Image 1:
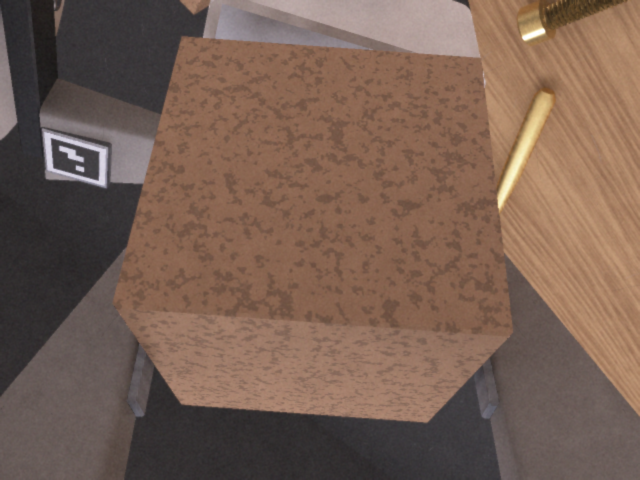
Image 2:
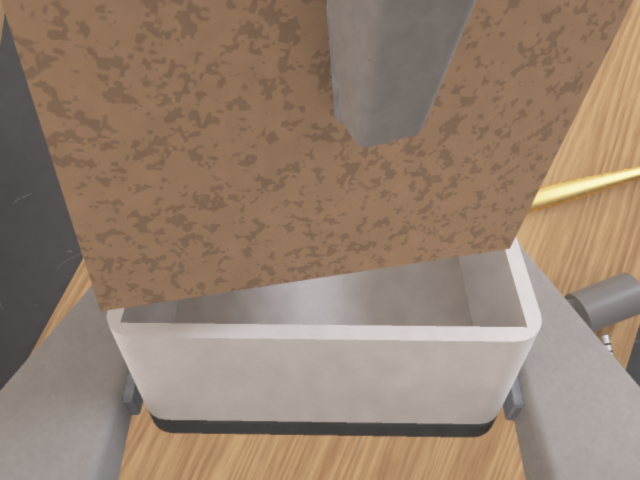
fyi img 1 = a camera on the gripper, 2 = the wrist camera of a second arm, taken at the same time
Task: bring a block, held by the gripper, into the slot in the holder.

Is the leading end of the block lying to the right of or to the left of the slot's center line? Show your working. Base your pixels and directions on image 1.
Leading end at (324, 142), slot at (314, 137)
Gap along the axis ≈ 7.3 mm
Pushed straight in, it lands at (324, 115)
Its miss has a component of 9.2 px to the right
Scale that way ≈ 4.85 px/mm
Offset = 9.2 / 4.85 = 1.9 mm
Final answer: Right
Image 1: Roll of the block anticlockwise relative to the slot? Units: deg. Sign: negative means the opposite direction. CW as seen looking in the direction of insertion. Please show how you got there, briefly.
Across its leading end, its midline runs from (202, 133) to (445, 150)
Matched to the slot, that would run from (202, 110) to (433, 170)
So it's rolled about 16° anticlockwise
Final answer: 16
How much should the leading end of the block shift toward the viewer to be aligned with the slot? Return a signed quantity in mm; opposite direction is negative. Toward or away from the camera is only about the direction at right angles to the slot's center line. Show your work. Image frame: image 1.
Image 1: leading end at (324, 142), slot at (314, 137)
Image 2: leading end at (277, 149), slot at (323, 189)
Let g be the gap along the axis, d the offset away from image 1's camera, and s the offset to the right in image 1
s ≈ 1.9 mm
In image 1 it looks 0.8 mm out along the axis: 0.71 g + 0.71 d - 0.01 s = 0.8
In image 2 it looks -6.5 mm across the axis (right is positive): 0.96 d - 0.29 s = -6.5
Solving: g = 7.4 mm, d = -6.2 mm
Final answer: -6.2
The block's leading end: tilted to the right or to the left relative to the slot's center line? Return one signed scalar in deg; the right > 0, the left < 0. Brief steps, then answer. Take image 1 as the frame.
Leading end at (324, 142)
30 mm back along its center line: (314, 281)
If it were straight, that would be at (319, 274)
The difference has a component of 5.3 px to the left
At about 6.01 px/mm, that's 5.3 / 6.01 = 0.9 mm
Its tail end leans asin(0.9 / 30) = 2° that way, so its leading end points to the right
Final answer: 2
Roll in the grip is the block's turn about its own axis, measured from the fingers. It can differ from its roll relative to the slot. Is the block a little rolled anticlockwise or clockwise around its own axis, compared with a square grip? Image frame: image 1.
Clockwise
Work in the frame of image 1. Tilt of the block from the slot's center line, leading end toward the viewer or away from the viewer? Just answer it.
Toward
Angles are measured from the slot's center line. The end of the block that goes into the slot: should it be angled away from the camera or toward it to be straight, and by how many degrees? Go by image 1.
Away from the camera, 5°
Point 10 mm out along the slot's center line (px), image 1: (313, 173)
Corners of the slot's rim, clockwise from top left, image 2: (188, 98), (461, 99), (527, 327), (120, 322)
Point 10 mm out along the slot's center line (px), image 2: (324, 134)
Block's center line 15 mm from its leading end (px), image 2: (282, 50)
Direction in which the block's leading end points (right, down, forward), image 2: [-0.08, 0.68, 0.73]
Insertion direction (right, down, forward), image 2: [0.01, 0.69, 0.73]
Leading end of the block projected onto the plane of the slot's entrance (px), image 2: (280, 189)
